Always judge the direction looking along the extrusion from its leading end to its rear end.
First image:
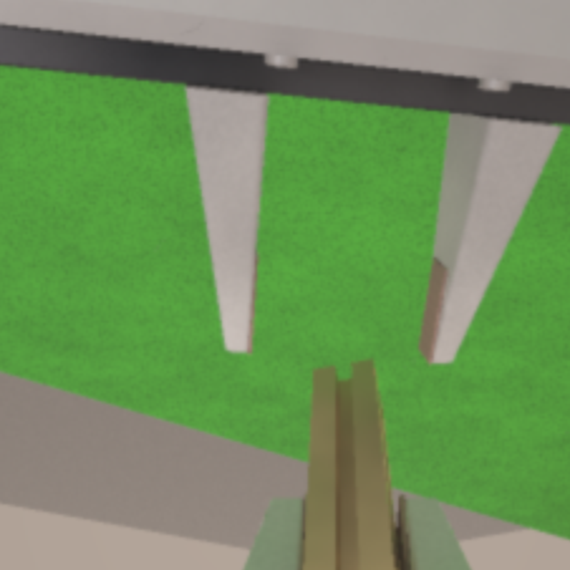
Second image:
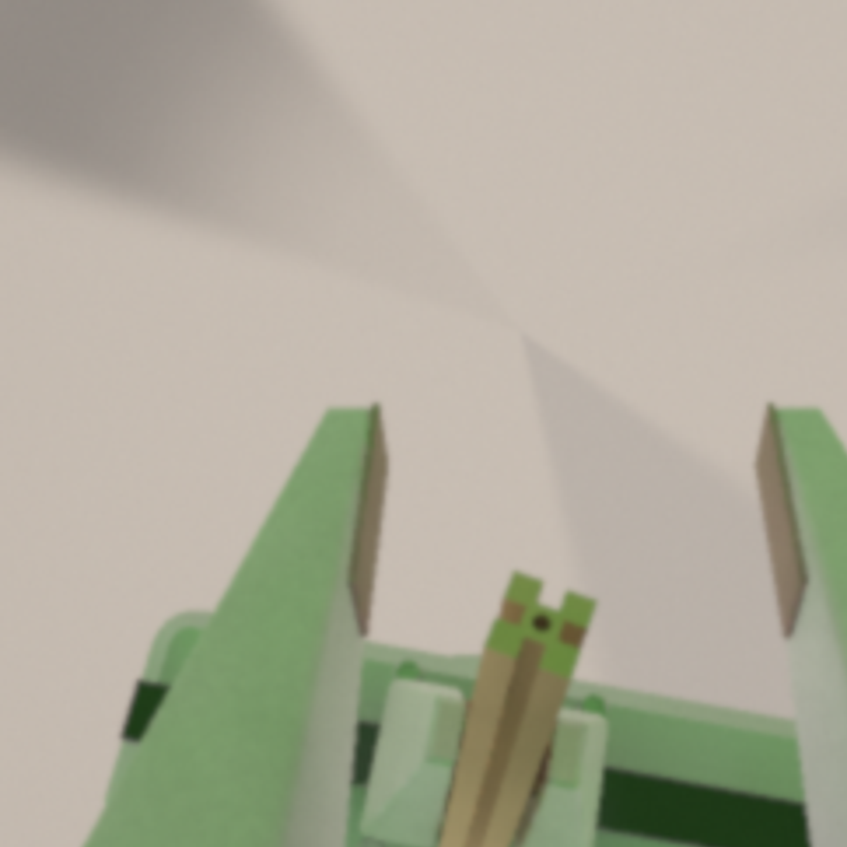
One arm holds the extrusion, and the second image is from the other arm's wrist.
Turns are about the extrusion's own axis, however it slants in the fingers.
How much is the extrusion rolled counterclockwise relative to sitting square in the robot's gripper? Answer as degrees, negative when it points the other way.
-11
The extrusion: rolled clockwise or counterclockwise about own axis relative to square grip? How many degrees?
clockwise, 11°
